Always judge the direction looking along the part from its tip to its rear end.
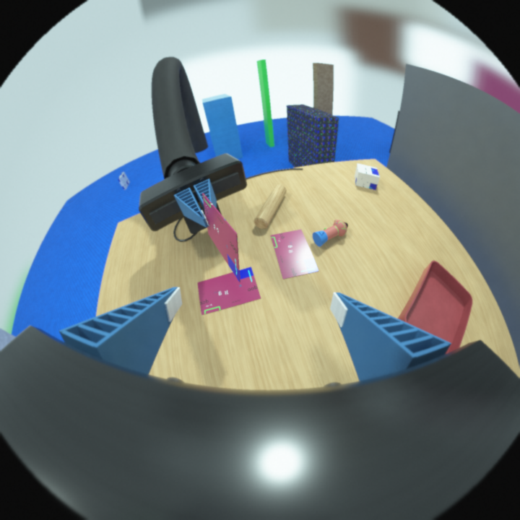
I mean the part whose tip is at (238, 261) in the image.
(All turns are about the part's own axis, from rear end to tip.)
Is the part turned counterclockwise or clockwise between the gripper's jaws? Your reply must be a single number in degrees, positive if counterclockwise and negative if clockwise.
-12
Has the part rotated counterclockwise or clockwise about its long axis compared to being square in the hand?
Clockwise
